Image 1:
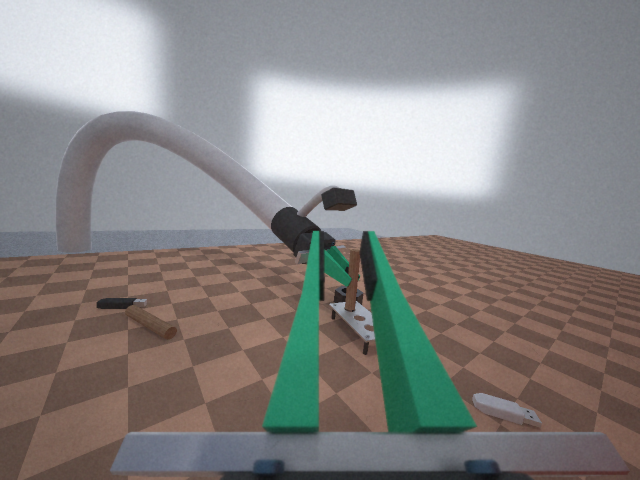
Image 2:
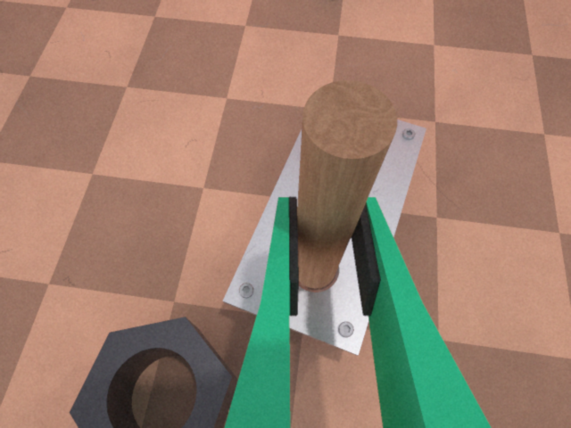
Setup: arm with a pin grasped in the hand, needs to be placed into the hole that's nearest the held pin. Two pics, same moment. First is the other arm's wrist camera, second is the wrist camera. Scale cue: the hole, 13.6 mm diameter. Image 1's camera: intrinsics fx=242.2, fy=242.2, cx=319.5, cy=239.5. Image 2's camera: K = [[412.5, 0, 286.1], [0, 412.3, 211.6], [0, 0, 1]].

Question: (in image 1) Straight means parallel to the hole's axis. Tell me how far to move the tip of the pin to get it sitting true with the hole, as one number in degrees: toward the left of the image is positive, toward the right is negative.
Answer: 2°
